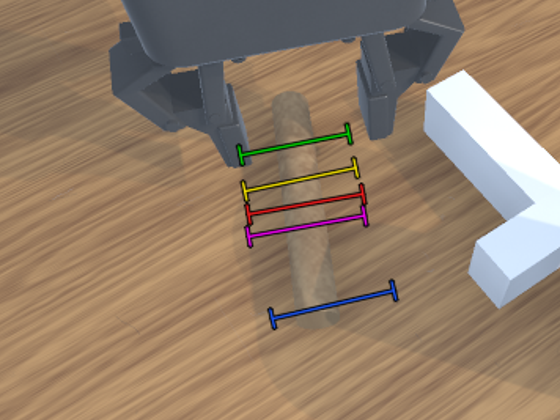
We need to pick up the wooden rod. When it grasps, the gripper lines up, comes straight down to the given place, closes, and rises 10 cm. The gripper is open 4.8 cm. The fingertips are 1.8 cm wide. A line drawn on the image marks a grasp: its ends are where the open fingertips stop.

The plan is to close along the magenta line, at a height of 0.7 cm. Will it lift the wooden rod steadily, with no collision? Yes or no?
Yes
